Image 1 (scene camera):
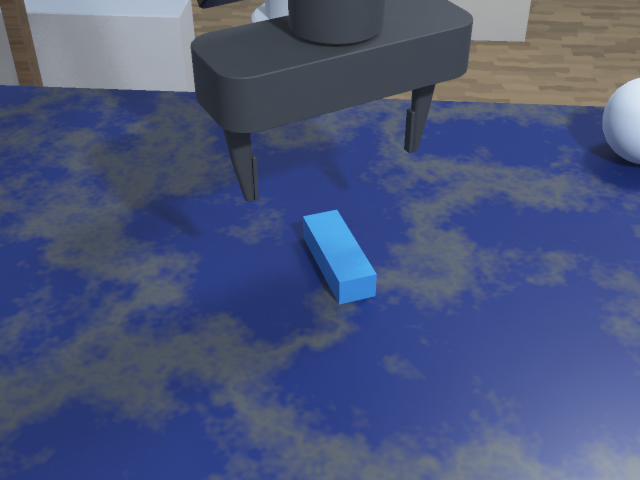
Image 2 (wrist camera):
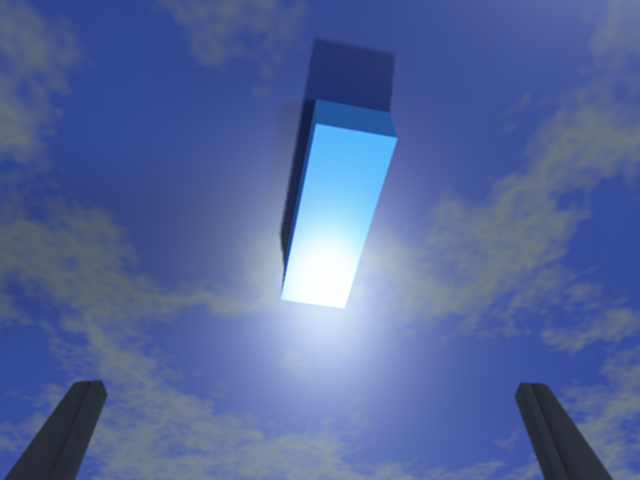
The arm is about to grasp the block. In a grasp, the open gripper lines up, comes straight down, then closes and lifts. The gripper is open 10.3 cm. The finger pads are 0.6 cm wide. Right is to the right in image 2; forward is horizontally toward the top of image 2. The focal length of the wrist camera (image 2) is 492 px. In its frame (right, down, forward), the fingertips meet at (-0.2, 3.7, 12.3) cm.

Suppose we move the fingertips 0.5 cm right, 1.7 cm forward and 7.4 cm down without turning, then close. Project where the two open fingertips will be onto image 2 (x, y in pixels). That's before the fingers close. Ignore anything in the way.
(179, 175) and (474, 178)

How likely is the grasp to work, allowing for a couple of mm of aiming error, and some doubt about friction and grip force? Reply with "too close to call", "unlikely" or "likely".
likely

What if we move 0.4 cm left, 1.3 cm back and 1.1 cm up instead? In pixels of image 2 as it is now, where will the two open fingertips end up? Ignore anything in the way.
(90, 455) and (501, 456)

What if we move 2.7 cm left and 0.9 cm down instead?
(16, 356) and (405, 359)

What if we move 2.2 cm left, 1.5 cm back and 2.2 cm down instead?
(70, 355) and (409, 356)

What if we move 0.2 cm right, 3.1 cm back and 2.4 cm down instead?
(160, 380) and (474, 381)
